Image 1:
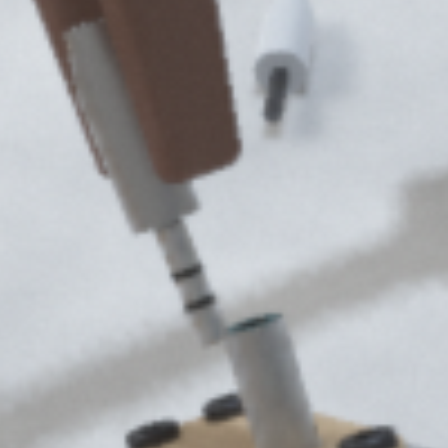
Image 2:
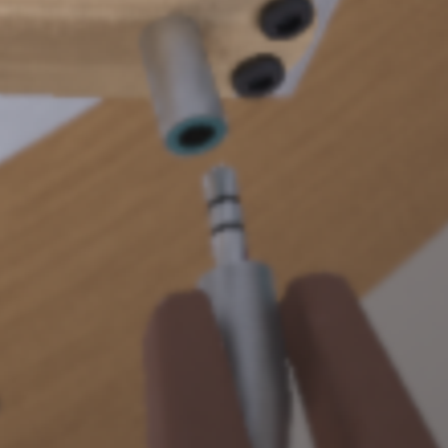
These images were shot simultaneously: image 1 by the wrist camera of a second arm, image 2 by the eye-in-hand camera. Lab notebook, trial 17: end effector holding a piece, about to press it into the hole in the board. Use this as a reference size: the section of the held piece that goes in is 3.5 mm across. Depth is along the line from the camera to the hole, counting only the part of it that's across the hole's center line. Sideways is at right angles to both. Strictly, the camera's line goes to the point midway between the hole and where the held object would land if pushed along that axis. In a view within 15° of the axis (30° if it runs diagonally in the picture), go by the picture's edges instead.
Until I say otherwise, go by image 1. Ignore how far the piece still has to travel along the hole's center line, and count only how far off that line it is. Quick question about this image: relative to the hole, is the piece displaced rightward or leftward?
It's displaced leftward.
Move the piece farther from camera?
Yes
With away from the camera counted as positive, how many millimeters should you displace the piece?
6.2 mm
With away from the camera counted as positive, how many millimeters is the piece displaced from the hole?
-6.2 mm
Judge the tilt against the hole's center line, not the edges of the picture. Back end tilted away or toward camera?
away
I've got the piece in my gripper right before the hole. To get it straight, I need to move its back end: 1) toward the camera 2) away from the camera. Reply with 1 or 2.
1
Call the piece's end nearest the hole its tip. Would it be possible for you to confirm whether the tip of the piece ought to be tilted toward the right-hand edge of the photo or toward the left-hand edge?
It ought to be tilted toward the left-hand edge.
